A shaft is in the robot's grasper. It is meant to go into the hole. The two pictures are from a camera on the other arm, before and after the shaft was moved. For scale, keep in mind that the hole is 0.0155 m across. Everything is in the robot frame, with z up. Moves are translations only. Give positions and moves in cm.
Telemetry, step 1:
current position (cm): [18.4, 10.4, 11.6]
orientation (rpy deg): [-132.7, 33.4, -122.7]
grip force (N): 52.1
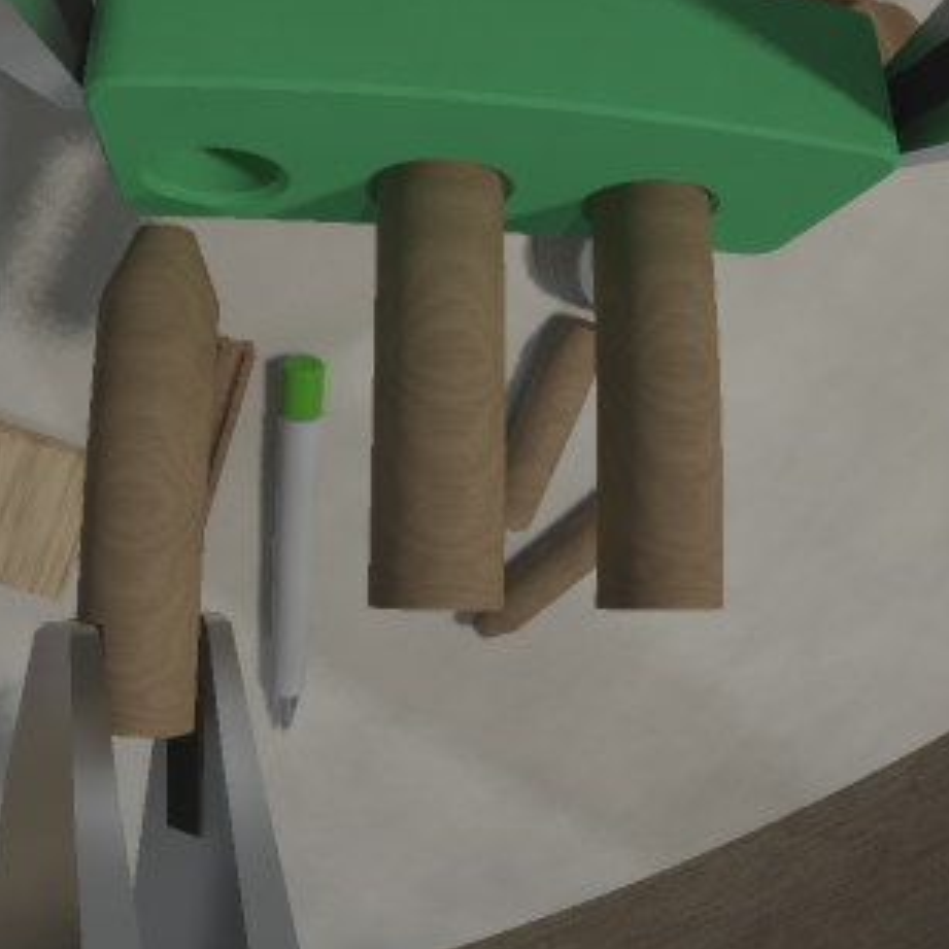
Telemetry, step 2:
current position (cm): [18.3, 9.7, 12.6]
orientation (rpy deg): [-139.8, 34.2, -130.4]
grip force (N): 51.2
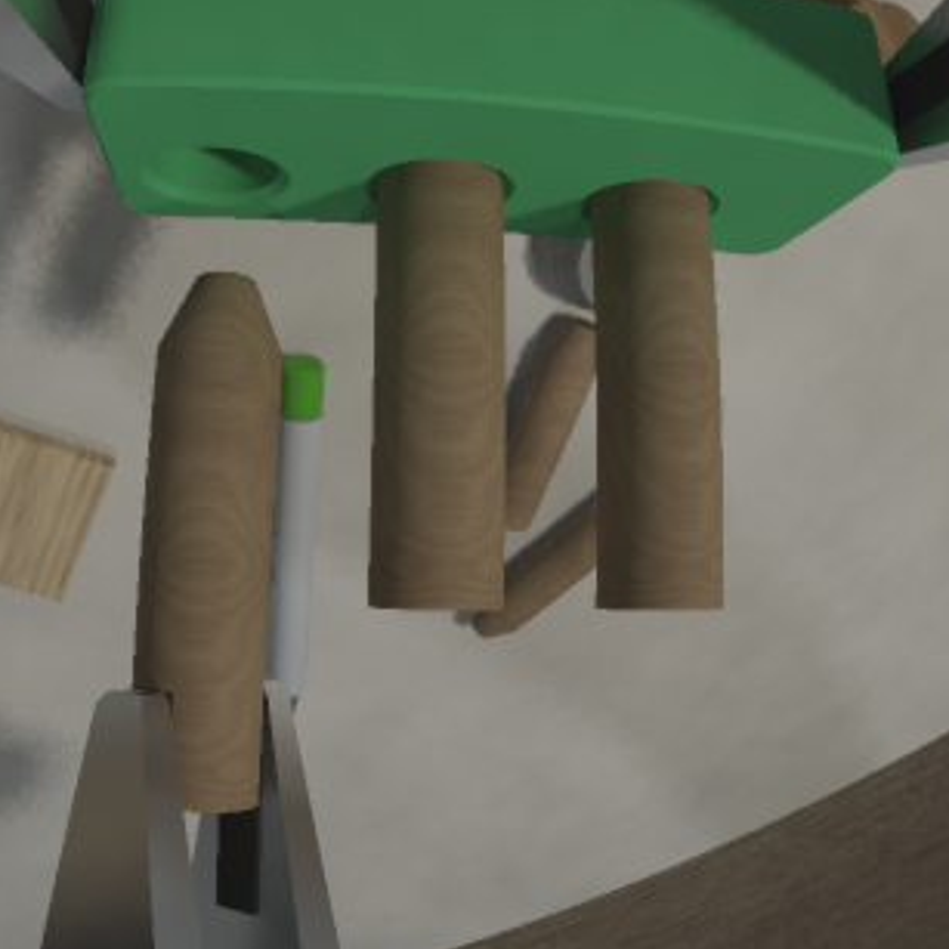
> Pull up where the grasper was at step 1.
[18.4, 10.4, 11.6]
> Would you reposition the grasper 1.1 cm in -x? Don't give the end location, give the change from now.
[-1.1, 0.0, 0.0]
